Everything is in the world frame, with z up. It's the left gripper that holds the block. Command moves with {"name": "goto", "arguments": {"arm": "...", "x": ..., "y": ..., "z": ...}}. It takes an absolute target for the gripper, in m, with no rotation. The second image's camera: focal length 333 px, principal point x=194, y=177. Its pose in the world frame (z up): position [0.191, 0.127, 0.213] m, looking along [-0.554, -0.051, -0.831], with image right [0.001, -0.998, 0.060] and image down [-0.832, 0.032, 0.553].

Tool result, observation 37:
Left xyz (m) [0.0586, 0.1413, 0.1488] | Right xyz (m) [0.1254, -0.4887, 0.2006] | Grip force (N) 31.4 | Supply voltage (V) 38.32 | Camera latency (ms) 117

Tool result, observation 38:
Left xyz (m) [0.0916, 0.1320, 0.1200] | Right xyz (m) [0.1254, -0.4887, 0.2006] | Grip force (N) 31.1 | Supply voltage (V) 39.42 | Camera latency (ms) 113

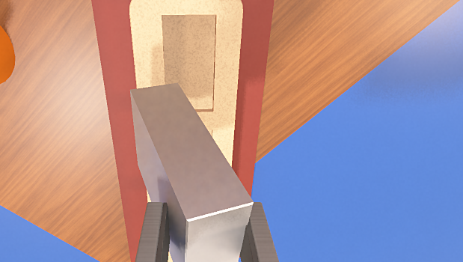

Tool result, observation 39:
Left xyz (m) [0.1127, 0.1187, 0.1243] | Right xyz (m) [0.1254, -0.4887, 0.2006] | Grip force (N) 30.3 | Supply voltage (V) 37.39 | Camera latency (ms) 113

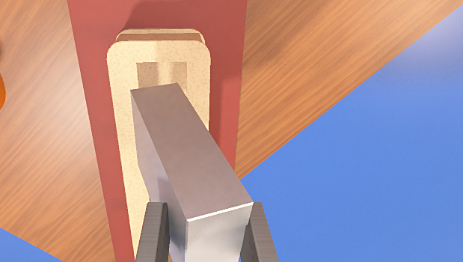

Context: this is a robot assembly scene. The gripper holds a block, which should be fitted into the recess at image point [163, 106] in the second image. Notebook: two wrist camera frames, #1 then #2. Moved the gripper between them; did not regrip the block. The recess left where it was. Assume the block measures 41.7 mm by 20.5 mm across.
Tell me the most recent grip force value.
30.3 N
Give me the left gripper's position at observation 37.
[0.0586, 0.1413, 0.1488]
